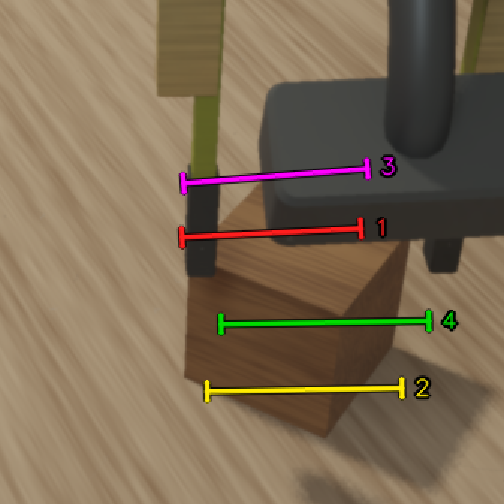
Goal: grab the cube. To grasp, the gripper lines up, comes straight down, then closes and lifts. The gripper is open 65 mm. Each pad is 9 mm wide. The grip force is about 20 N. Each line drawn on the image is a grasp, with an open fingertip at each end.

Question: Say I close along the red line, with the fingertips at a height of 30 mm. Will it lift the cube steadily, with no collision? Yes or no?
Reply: No
